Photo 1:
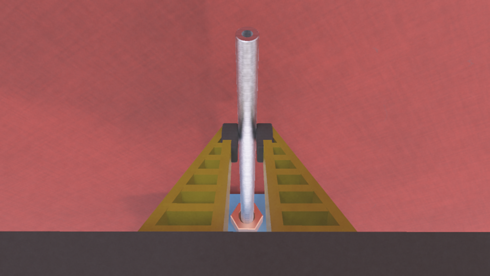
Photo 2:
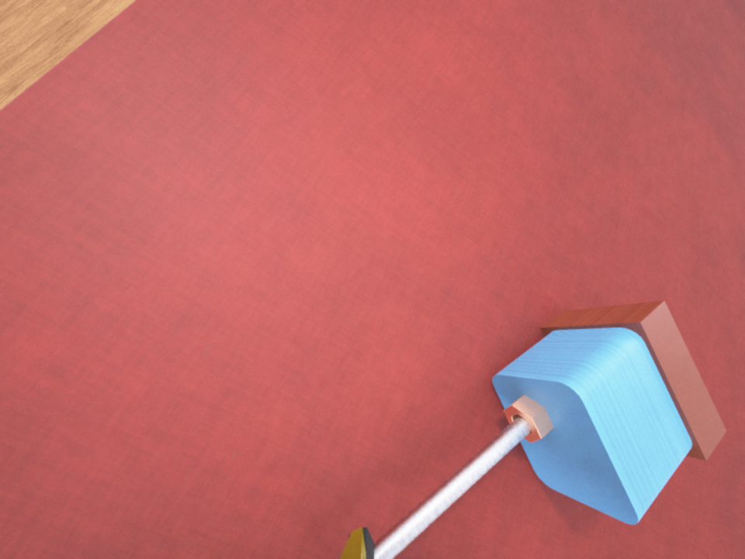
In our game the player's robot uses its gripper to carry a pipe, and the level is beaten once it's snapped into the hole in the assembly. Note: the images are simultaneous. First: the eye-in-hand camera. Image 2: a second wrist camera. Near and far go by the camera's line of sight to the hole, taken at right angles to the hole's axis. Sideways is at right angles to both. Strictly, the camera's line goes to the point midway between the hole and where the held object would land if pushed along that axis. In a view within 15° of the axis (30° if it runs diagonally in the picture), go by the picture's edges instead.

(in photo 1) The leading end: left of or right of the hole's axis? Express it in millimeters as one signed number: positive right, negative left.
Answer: 0.3
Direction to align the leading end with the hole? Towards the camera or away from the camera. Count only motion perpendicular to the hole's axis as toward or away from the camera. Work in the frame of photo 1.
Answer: Away
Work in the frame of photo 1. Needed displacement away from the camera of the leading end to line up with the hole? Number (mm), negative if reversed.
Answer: 1.6
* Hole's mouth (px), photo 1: (246, 215)
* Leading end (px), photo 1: (247, 218)
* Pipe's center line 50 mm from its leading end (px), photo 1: (247, 173)
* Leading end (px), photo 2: (523, 424)
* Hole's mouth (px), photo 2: (521, 424)
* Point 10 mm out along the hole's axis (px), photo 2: (506, 437)
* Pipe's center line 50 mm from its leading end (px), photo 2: (437, 502)
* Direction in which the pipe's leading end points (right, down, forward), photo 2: [0.83, -0.40, 0.40]
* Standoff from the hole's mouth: 0.2 mm
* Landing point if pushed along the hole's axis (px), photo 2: (523, 424)
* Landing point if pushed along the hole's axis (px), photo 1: (247, 218)
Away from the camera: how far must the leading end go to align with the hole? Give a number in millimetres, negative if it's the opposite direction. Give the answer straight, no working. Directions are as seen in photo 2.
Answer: 1.5
